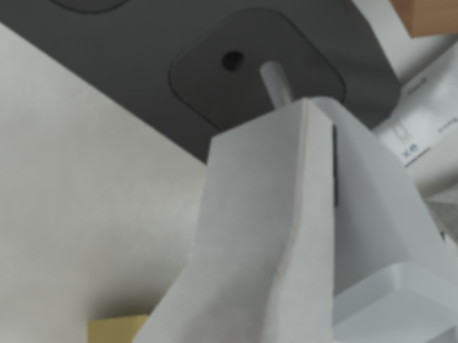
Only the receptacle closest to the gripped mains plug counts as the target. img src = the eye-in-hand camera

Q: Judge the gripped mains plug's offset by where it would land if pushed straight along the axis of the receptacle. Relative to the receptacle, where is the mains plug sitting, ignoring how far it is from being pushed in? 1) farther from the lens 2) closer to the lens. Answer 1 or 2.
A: 2
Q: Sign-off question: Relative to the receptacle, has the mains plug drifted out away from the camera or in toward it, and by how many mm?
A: In toward the camera, 0.7 mm
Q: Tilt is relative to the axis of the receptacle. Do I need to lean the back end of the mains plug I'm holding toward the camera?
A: Yes.
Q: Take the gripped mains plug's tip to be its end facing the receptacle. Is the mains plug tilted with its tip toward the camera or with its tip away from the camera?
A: It's tilted 10° with its tip toward the camera.
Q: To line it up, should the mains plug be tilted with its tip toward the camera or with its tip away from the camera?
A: Tilt it 10° with its tip away from the camera.
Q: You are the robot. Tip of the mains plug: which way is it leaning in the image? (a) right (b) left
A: b
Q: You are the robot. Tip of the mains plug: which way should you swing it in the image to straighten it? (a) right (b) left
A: a
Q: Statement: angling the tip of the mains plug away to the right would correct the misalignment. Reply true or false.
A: true
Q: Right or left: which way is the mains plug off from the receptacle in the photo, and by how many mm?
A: Right, 6.6 mm
